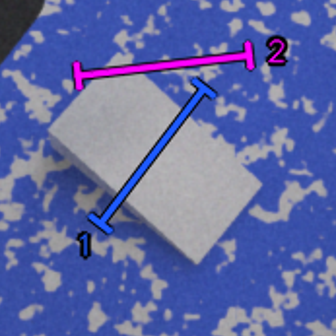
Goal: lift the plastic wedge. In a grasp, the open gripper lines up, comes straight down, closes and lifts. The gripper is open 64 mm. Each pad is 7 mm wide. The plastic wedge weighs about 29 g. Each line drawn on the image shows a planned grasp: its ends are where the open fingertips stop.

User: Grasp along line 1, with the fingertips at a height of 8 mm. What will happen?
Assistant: It's held firmly, and lifts cleanly.
